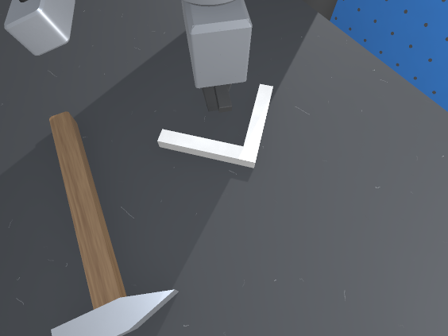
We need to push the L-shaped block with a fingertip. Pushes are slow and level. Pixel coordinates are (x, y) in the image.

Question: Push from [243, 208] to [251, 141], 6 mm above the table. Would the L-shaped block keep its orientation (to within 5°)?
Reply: No.
